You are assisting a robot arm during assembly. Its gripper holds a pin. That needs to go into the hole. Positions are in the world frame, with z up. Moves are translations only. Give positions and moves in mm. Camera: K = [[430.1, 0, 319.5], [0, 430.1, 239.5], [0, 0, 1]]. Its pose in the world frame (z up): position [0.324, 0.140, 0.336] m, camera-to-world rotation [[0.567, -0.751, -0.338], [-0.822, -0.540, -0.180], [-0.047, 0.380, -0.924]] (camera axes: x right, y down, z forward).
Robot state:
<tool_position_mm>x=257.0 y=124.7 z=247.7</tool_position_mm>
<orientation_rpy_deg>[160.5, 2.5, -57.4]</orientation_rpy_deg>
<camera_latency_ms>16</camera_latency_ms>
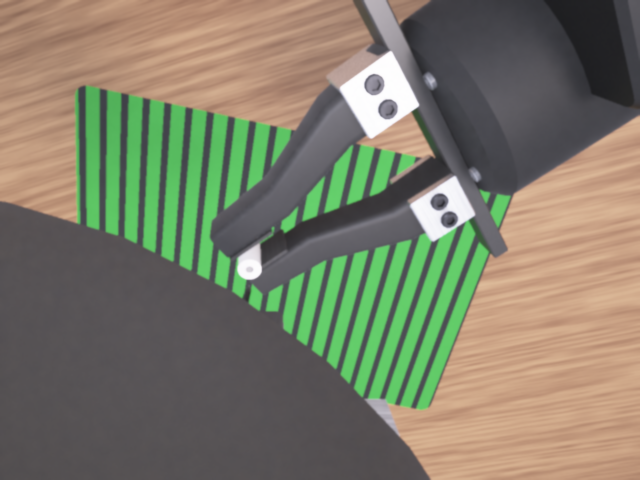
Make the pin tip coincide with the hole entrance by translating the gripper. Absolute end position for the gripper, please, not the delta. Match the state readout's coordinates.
x=257.0 y=126.6 z=239.4
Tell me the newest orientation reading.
[160.5, 2.5, -57.4]
